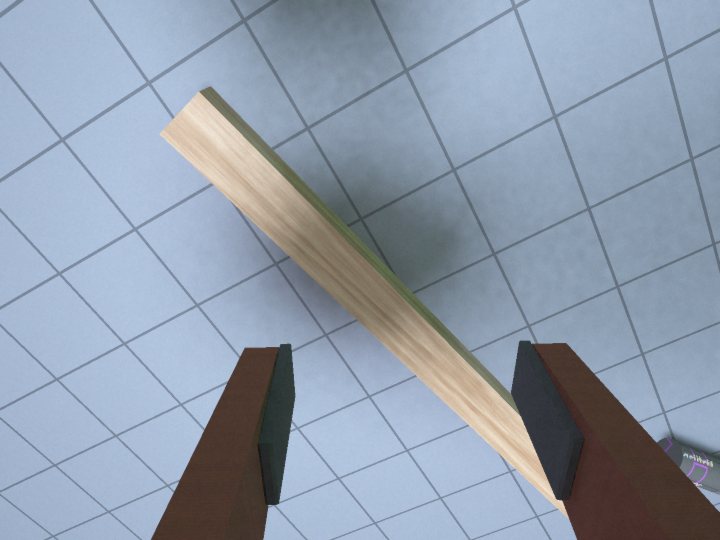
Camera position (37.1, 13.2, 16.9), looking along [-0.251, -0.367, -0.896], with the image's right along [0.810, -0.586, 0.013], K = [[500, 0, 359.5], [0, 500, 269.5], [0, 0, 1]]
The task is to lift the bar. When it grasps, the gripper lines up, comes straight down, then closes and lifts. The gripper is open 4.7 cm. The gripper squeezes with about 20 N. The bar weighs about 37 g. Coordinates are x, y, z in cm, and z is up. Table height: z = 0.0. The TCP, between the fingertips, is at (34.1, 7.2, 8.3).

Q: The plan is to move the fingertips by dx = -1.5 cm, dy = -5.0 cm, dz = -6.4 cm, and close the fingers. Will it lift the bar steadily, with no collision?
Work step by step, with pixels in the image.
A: Open fingertips: (366, 370) and (492, 368)
Their height above the table: 2.0 cm
Way in: clear.
Between the pads: nothing. They close 0.6 cm short of it.
Answer: No

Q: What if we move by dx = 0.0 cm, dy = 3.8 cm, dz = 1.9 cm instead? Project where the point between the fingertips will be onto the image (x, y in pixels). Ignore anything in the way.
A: (281, 282)

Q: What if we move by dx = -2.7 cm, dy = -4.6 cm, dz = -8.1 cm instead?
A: (392, 351)

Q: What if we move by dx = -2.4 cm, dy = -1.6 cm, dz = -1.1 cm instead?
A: (358, 427)

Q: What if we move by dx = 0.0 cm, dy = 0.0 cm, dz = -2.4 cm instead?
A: (395, 309)

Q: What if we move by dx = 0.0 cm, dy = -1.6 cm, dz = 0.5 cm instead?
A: (447, 431)

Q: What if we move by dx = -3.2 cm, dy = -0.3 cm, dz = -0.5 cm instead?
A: (299, 427)

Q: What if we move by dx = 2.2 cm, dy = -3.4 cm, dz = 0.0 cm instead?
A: (568, 420)

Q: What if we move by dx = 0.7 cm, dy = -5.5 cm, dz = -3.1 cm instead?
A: (512, 411)
